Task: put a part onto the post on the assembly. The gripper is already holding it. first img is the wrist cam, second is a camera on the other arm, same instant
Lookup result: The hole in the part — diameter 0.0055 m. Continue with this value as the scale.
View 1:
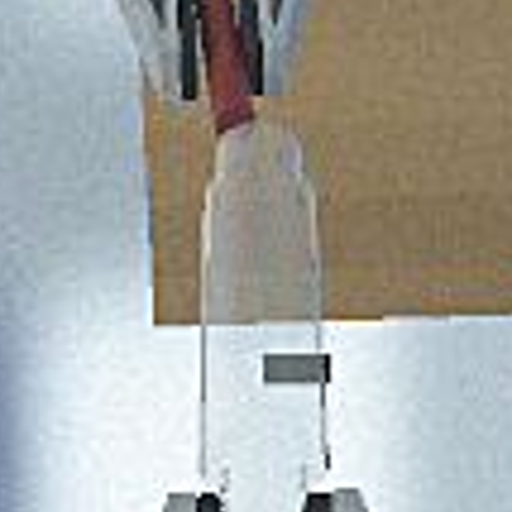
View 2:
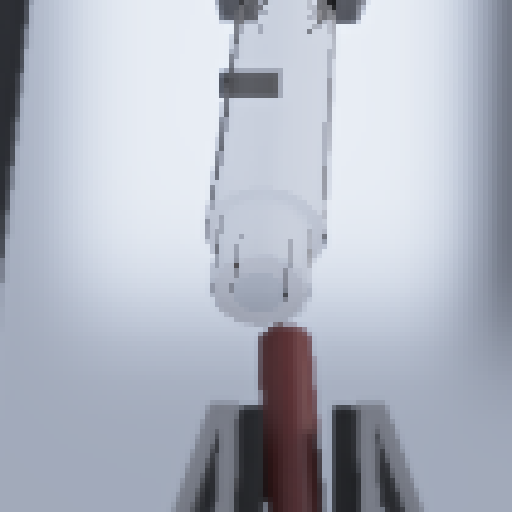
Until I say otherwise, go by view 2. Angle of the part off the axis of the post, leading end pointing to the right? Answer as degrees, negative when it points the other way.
-6

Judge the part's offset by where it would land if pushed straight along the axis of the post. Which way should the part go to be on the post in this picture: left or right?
right

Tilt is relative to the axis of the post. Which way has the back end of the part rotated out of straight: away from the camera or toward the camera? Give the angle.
Away from the camera, 4°

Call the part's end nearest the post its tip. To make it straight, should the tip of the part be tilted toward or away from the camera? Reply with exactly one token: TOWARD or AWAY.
AWAY

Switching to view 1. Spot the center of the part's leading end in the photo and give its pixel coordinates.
[259, 153]

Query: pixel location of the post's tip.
[235, 124]

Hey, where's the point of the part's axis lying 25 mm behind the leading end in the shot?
[261, 297]

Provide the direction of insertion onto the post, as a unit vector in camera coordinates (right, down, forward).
[-0.11, -0.64, 0.76]

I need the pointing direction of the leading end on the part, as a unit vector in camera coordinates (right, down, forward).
[-0.01, -0.69, 0.72]

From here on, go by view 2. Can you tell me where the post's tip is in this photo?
[284, 341]

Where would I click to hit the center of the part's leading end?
[259, 292]

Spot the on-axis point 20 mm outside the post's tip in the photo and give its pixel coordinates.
[276, 199]

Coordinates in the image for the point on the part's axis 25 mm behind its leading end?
[274, 140]

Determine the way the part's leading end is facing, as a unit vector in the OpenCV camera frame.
[-0.06, 0.64, -0.77]

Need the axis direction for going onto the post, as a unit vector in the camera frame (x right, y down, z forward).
[0.04, 0.69, -0.72]

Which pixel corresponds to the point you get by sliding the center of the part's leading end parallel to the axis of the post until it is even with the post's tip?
[261, 342]

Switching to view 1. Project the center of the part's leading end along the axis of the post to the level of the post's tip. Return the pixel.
[253, 122]

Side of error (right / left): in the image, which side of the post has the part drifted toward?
Right
